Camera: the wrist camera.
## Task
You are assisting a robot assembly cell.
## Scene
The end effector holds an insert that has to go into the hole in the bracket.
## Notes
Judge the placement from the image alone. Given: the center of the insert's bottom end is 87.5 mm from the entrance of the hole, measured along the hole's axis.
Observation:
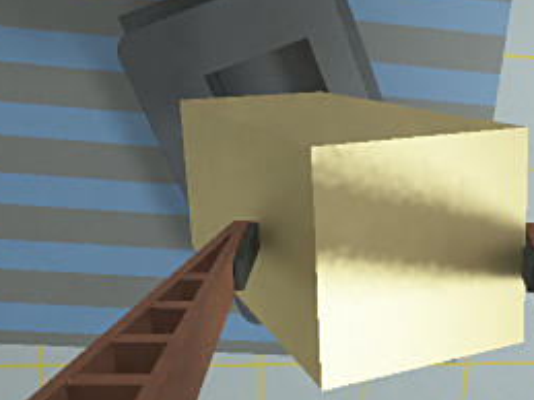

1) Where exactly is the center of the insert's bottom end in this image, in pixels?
(258, 167)

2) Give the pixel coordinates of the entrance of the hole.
(276, 107)

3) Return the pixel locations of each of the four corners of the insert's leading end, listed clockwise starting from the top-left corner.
(179, 100), (321, 91), (327, 226), (192, 245)

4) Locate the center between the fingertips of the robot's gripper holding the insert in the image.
(386, 235)

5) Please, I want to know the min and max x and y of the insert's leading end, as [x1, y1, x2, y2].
[179, 91, 327, 245]

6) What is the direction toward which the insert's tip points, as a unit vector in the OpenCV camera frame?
[-0.45, -0.20, 0.87]

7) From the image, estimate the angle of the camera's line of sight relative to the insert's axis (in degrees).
19°

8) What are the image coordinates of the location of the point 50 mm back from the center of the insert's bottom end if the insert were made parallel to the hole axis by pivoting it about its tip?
(245, 228)

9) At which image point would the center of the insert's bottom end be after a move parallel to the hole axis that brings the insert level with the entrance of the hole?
(270, 107)

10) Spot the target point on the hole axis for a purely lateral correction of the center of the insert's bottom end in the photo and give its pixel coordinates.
(267, 167)

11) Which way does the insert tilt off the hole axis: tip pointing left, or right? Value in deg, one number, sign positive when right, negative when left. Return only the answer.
-20

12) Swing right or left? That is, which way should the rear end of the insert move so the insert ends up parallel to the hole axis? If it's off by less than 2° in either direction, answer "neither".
left

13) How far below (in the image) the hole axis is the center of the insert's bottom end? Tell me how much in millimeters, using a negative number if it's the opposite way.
-0.1

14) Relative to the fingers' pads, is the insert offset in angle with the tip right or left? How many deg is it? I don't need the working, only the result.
left, 26°

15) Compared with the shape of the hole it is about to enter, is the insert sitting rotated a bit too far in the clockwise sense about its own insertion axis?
Yes

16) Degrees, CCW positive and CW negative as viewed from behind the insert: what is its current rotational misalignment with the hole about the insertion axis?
-20°

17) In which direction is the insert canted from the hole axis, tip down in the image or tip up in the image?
down

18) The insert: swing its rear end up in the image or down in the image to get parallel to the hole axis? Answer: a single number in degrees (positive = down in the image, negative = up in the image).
+5
